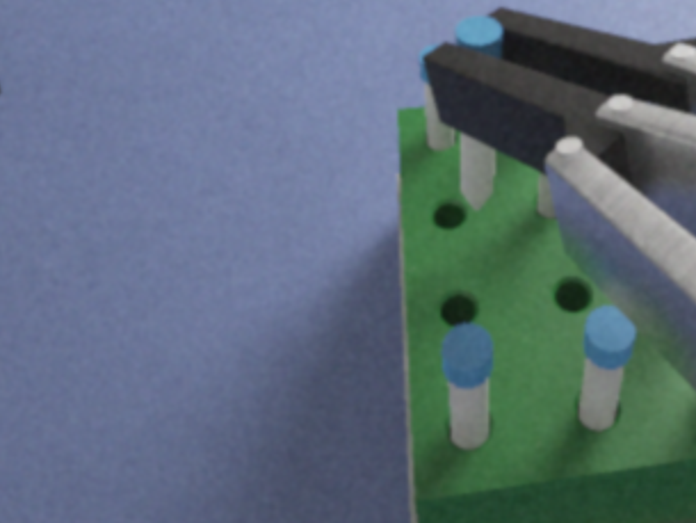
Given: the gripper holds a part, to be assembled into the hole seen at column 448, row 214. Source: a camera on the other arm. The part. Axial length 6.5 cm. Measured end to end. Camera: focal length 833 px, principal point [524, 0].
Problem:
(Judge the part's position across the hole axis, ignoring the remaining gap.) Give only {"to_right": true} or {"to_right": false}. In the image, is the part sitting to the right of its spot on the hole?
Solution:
{"to_right": true}
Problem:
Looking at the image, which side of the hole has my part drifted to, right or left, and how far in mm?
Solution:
Right, 8.4 mm
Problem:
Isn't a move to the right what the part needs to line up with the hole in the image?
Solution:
No
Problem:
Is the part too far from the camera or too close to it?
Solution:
Too close to the camera, by 9.6 mm.
